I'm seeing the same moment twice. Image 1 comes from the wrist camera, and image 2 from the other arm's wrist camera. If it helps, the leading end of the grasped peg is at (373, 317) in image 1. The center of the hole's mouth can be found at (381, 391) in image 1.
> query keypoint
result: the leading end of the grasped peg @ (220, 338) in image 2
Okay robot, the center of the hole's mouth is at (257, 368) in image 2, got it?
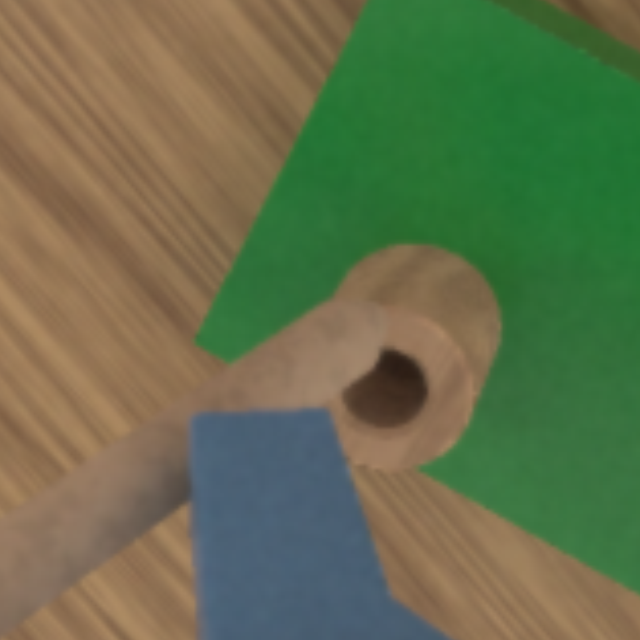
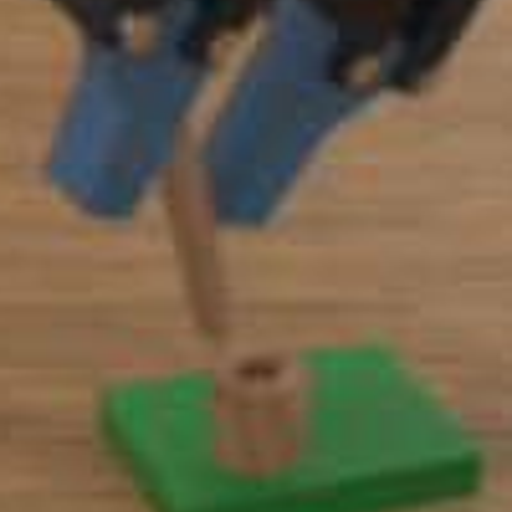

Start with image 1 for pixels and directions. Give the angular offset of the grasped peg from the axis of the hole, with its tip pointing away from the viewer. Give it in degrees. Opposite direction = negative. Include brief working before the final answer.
Tip at (373, 317)
30 mm back along its center line: (111, 500)
If it were straight, that would be at (268, 507)
The difference has a component of 85.8 px away from the viewer
At about 13.09 px/mm, that's 85.8 / 13.09 = 6.6 mm
Its rear end leans asin(6.6 / 30) = 13° that way, so its tip points toward the viewer
=> -13

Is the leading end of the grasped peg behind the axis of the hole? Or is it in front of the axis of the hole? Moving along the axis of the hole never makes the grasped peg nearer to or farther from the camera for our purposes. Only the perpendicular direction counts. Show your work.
Image 1: tip at (373, 317), hole at (381, 391)
Image 2: tip at (220, 338), hole at (257, 368)
Let g be the gap along the axis, d the offset away from image 1's camera, and s the offset to the right in image 1
s ≈ -3.2 mm
In image 1 it looks -4.7 mm out along the axis: 0.47 g + 0.88 d + 0.02 s = -4.7
In image 2 it looks 4.1 mm out along the axis: 0.88 g - 0.43 d + 0.21 s = 4.1
Solving: g = 2.3 mm, d = -6.5 mm
=> In front

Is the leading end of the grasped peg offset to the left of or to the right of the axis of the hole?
Left

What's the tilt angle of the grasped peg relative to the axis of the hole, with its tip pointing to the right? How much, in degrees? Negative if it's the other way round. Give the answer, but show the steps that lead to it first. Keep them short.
Tip at (373, 317)
30 mm back along its center line: (111, 500)
If it were straight, that would be at (268, 507)
The difference has a component of 147.5 px to the left
At about 15.73 px/mm, that's 147.5 / 15.73 = 9.4 mm
Its rear end leans asin(9.4 / 30) = 18° that way, so its tip points to the right
=> 18
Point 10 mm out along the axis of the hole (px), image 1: (352, 449)
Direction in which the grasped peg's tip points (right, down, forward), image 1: [0.67, -0.48, 0.56]
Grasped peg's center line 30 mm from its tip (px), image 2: (182, 182)
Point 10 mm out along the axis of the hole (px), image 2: (261, 304)
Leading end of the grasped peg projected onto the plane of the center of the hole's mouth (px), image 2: (220, 352)
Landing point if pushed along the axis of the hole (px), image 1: (379, 306)
